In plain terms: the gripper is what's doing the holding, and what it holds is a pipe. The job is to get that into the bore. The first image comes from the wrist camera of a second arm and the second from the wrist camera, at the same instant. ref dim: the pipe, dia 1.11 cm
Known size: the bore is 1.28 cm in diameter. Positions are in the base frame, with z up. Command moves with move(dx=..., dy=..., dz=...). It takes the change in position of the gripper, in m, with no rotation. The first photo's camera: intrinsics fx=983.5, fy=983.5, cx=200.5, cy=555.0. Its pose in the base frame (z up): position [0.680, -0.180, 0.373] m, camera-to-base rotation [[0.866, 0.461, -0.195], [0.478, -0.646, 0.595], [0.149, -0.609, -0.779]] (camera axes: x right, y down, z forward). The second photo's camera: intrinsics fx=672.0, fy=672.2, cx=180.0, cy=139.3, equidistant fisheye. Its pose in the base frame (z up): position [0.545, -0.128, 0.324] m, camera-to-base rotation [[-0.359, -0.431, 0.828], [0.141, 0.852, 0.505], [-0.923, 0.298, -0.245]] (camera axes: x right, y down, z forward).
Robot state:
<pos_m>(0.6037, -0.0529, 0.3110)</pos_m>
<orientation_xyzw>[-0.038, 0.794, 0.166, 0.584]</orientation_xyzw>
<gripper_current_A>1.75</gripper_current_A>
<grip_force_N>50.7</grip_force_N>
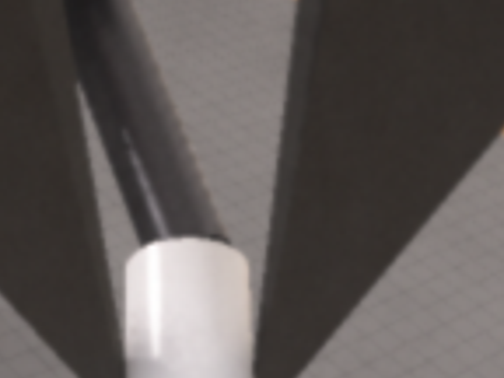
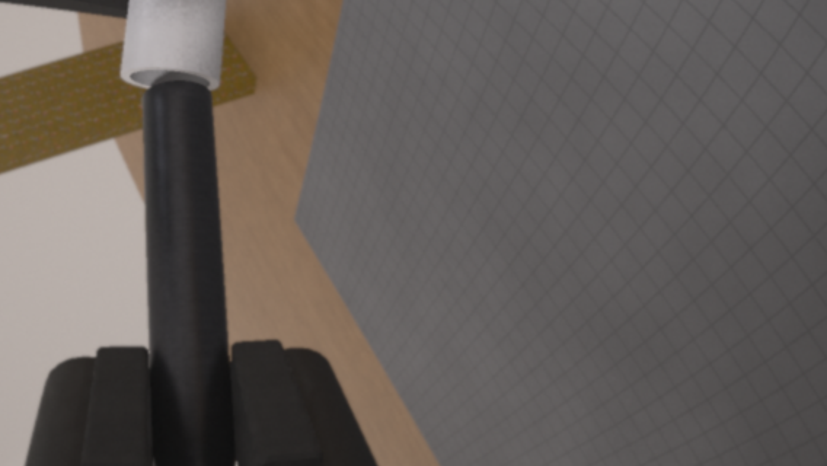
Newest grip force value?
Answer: 50.7 N
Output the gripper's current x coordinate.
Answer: 0.6037 m
